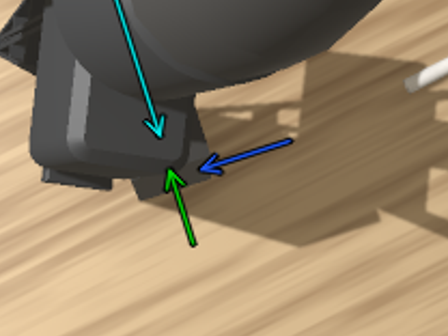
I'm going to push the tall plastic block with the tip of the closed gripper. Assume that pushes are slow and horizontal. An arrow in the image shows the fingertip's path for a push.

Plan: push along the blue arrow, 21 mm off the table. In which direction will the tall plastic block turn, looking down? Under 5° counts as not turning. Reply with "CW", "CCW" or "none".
CW
